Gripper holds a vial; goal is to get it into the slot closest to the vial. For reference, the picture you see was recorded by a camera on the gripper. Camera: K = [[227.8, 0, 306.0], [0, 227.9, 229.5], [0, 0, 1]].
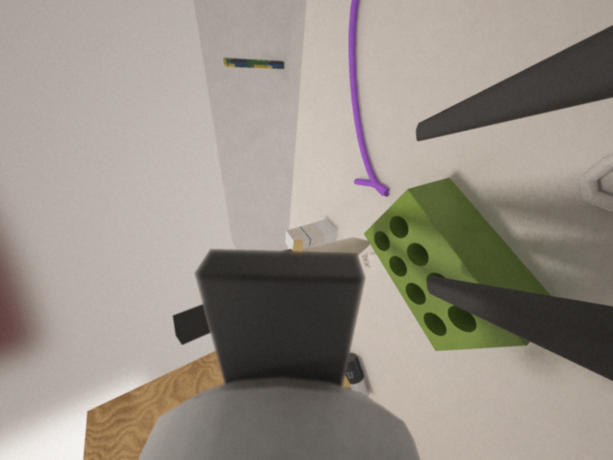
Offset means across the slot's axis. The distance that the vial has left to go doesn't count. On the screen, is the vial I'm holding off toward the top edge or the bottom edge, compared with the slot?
top
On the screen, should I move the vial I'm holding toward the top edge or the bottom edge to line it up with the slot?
bottom
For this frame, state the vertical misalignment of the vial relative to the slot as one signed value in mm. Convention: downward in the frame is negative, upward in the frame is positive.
+2 mm
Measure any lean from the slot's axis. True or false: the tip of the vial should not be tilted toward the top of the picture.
False
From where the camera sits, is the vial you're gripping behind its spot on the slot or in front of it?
Behind
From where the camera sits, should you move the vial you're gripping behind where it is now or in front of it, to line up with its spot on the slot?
In front
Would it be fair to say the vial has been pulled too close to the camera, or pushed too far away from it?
pushed
